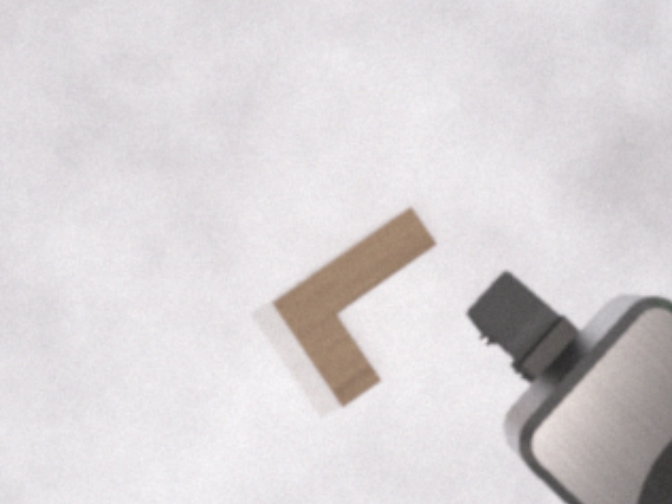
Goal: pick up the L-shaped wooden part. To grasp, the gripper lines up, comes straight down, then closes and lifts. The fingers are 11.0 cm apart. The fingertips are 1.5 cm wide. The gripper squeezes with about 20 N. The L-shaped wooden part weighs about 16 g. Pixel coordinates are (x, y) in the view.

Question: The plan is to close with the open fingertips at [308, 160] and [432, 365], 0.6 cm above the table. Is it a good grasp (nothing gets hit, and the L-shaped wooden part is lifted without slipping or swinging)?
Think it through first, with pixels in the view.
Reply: Way in: clear.
The fingers overlap it by 0.5 cm from their tips.
Width at the pads: 2.1 cm
Once gripped, the pads press on it head-on.
Weight: about 16 g
Center of mass: [350, 300], 2.0 cm horizontally from the middle of where it's gripped
The pads can hold that.
Answer: Yes.
